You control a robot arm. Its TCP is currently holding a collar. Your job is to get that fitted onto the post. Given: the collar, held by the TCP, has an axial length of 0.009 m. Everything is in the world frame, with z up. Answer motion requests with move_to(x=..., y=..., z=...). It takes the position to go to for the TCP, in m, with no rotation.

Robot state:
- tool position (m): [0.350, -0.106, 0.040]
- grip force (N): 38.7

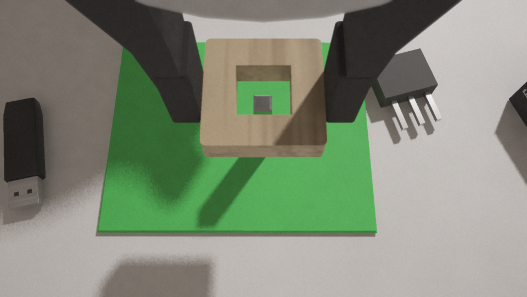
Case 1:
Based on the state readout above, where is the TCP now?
[0.350, -0.106, 0.040]

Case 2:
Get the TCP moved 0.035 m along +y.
move_to(x=0.350, y=-0.071, z=0.040)

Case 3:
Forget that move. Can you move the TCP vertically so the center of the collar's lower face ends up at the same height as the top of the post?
move_to(x=0.350, y=-0.106, z=0.021)
